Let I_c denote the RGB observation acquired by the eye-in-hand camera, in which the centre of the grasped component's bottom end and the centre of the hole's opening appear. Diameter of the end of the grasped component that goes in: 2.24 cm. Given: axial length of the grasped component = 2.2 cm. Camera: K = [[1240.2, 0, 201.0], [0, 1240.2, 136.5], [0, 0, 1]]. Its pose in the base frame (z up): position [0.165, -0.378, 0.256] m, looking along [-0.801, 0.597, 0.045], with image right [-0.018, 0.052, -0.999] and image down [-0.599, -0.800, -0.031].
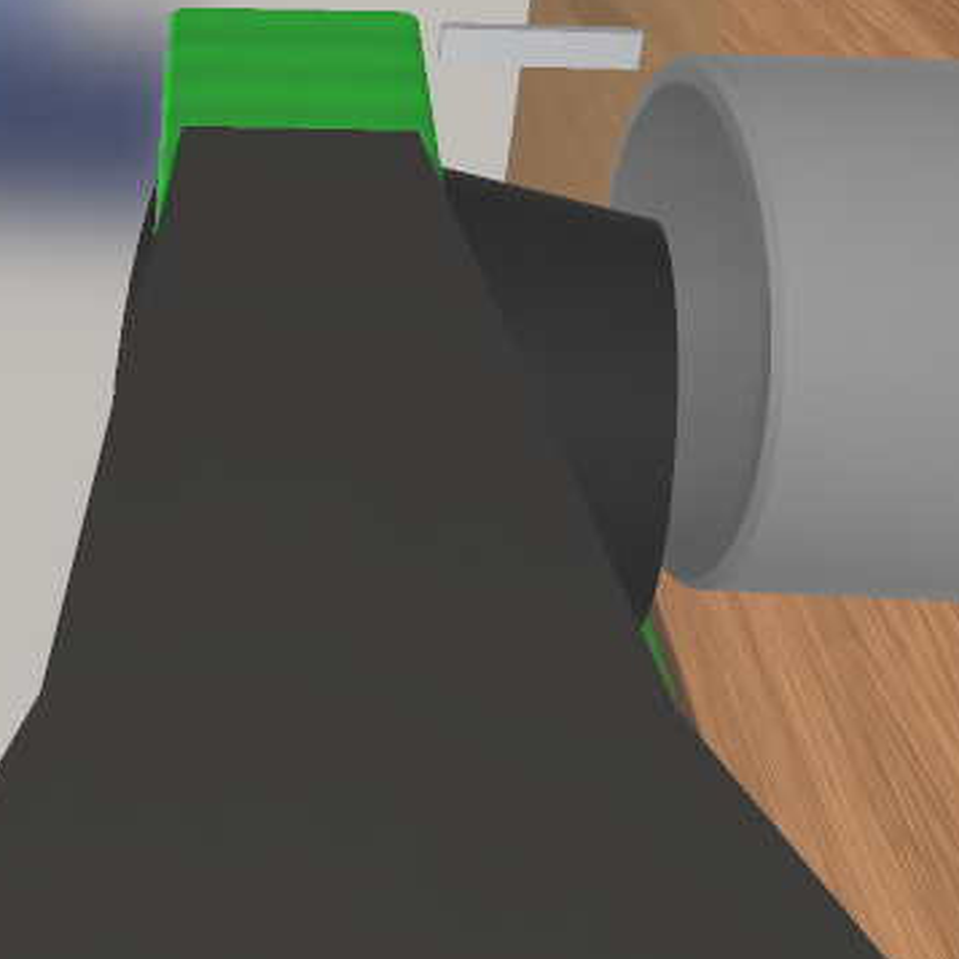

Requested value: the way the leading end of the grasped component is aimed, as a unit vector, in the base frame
[0.09, -0.13, -0.99]
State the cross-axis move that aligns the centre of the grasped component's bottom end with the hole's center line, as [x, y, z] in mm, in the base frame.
[-0.7, 6.0, 0.0]
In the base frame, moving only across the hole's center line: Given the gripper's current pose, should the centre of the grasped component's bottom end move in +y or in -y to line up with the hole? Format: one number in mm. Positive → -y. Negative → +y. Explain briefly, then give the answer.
Move down in the image ≈ -5.1 mm, along [-0.46, -0.89, 0.00]
Move away from the camera ≈ 3.4 mm, along [-0.89, 0.46, 0.00]
y: -5.1 × -0.89 + 3.4 × 0.46 = 6.1 mm
=> -6.1
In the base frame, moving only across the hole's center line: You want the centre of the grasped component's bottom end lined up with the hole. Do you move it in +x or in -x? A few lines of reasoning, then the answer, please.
Move down in the image ≈ -5.1 mm, along [-0.46, -0.89, 0.00]
Move away from the camera ≈ 3.4 mm, along [-0.89, 0.46, 0.00]
x: -5.1 × -0.46 + 3.4 × -0.89 = -0.7 mm
=> -x
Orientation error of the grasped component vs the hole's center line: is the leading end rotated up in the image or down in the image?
Down
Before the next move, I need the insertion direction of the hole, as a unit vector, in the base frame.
[0.00, 0.00, -1.00]
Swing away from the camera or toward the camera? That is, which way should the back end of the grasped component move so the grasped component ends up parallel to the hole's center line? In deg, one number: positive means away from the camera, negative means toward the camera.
-8
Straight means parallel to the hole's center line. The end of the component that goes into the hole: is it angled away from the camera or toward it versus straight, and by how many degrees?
Toward the camera, 8°
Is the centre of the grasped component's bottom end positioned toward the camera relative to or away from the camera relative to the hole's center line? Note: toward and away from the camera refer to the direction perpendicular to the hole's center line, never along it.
Toward
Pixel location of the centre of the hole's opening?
(667, 313)
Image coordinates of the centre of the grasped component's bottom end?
(638, 418)
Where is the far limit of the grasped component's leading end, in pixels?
(611, 412)
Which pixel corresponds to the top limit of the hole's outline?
(661, 86)
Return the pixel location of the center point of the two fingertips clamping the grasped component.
(274, 255)
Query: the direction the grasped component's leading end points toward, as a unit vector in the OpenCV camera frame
[0.98, 0.08, -0.20]
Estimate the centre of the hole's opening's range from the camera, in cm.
6.7 cm
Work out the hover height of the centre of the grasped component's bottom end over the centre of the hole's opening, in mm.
2.5 mm
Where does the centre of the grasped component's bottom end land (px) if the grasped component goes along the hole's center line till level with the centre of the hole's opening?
(693, 421)
